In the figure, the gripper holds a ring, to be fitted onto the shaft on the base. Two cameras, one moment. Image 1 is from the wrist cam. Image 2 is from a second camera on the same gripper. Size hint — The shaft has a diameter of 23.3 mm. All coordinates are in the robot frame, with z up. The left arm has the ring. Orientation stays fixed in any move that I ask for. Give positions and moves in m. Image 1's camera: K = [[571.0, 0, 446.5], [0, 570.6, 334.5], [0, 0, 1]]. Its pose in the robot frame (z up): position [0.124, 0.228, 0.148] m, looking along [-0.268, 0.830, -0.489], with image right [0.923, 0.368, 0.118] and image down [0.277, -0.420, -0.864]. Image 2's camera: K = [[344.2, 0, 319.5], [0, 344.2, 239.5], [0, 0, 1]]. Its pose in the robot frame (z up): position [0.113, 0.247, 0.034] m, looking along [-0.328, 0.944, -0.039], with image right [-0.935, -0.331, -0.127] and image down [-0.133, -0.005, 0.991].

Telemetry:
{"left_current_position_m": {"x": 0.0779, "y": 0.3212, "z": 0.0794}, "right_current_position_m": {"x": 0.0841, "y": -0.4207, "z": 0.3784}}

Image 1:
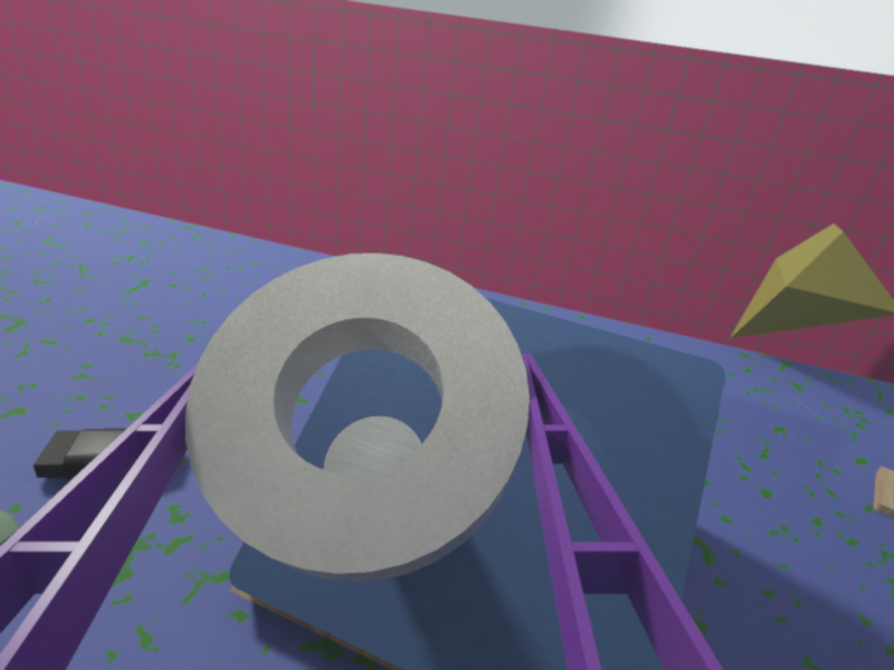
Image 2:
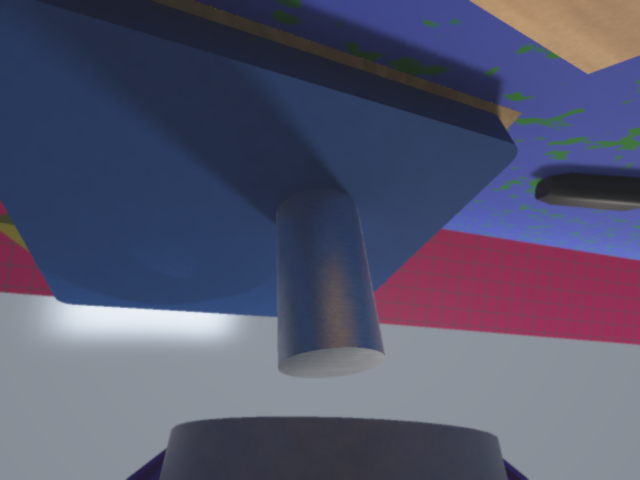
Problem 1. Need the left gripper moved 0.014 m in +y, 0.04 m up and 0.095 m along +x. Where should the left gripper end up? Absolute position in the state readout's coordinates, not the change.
{"x": 0.1729, "y": 0.3352, "z": 0.1194}
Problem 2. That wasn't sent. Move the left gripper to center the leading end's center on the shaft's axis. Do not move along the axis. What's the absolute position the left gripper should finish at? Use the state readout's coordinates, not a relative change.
{"x": 0.0791, "y": 0.3159, "z": 0.0758}
